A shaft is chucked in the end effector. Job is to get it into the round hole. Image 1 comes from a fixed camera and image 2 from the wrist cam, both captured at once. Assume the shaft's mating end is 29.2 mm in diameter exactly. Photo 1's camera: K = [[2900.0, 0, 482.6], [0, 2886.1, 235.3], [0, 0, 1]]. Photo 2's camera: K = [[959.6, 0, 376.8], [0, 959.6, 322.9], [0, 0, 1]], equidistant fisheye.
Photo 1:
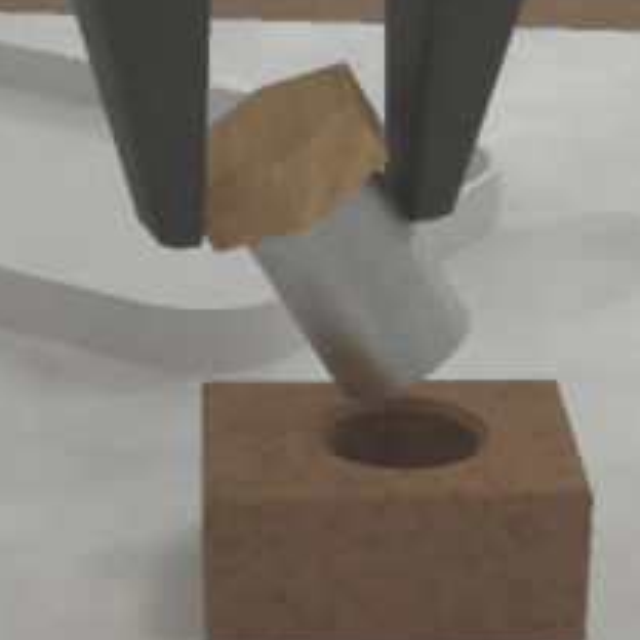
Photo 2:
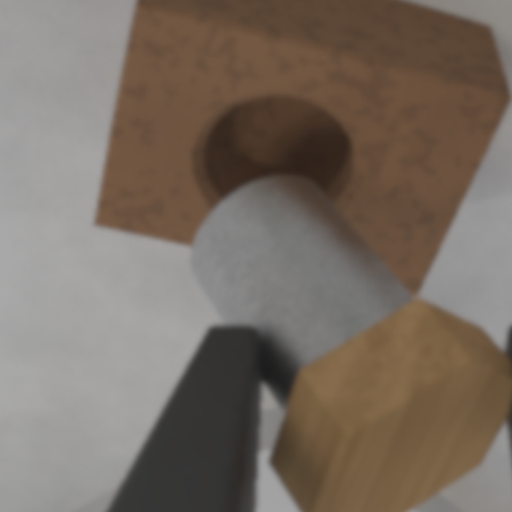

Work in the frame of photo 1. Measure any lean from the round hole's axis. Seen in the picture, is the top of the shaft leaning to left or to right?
left
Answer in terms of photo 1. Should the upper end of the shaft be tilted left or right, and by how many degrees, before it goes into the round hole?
Right, 30 degrees
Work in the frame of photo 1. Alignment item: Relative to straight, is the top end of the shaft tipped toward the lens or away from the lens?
The top end is tipped 6° toward the lens.
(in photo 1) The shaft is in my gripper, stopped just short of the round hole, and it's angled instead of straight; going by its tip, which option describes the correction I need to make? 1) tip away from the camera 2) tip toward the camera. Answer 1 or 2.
2
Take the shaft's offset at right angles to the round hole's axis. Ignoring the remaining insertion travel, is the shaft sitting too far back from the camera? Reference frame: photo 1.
Yes.
